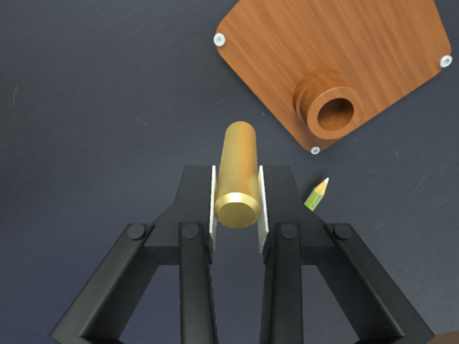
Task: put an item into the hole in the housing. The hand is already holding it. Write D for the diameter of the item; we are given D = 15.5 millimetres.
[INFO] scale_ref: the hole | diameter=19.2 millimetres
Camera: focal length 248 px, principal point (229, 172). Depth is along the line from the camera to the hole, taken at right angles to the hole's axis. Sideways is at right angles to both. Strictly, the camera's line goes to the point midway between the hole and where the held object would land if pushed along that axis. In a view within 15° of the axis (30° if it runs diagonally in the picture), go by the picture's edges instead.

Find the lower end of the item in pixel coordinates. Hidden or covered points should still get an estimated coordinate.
(240, 133)
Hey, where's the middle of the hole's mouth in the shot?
(335, 115)
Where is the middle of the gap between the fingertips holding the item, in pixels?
(236, 180)
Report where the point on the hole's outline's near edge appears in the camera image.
(330, 100)
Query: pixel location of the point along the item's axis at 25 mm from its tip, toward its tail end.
(239, 158)
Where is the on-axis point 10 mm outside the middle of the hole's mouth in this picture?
(342, 123)
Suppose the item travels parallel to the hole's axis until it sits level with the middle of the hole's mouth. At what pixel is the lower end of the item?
(239, 125)
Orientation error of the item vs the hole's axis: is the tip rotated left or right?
Right
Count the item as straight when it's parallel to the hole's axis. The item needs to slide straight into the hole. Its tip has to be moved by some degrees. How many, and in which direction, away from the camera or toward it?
4 degrees, toward the camera.
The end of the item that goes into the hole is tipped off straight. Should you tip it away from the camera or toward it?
toward
